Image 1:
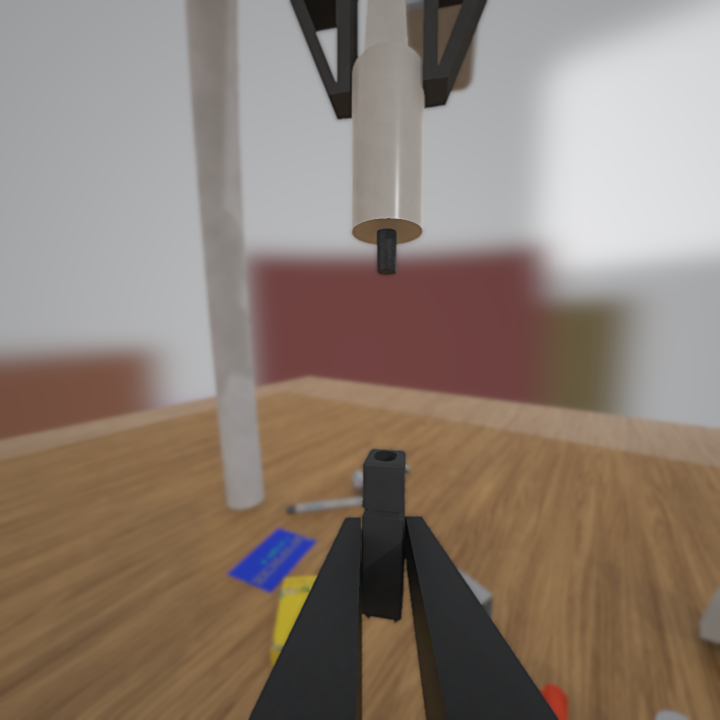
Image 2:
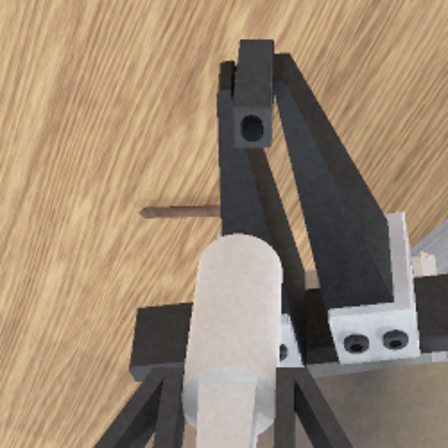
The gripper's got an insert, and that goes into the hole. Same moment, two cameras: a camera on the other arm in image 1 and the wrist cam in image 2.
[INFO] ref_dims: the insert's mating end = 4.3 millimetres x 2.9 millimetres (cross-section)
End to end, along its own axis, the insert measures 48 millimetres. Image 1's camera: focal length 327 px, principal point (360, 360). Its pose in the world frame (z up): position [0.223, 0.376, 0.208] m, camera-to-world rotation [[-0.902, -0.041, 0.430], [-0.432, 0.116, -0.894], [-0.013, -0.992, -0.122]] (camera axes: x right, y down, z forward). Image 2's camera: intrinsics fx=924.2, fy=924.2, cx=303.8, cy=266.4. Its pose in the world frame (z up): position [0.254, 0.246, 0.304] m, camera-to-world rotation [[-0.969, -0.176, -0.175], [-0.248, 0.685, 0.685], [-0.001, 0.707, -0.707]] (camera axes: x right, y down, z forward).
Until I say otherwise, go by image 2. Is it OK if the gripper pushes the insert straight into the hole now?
Yes. It's lined up and straight, so push it straight in.
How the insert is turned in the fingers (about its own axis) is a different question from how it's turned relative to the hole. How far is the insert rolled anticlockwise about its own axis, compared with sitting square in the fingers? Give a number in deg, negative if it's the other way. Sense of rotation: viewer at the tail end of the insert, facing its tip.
0
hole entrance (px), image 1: (385, 455)
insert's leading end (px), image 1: (386, 272)
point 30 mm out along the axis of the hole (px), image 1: (386, 259)
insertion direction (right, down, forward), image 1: [0.00, 1.00, 0.04]
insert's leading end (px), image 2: (242, 242)
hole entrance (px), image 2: (251, 128)
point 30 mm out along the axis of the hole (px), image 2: (241, 251)
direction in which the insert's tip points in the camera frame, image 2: [0.00, -0.65, 0.76]
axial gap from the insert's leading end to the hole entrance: 28.1 mm
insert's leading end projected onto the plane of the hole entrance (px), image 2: (251, 128)
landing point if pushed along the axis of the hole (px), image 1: (385, 455)
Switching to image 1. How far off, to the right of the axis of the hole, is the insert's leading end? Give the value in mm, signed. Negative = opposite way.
0.0
